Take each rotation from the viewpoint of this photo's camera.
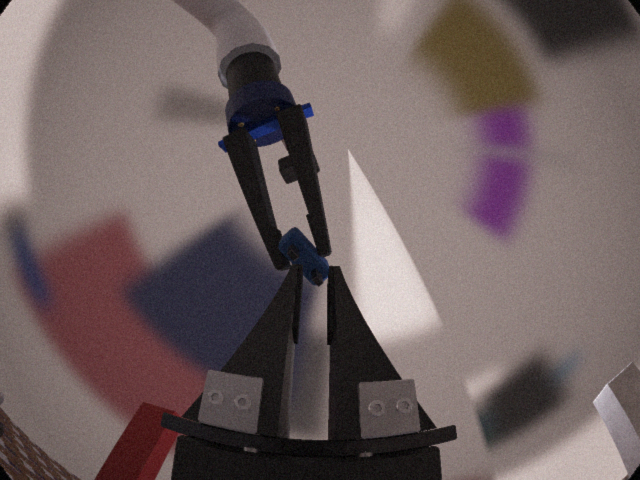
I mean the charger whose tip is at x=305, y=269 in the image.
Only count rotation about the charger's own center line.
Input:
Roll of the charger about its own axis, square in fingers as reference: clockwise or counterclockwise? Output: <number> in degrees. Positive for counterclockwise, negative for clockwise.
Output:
20.6
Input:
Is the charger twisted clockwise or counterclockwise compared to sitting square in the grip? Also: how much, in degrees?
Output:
20.6° counterclockwise
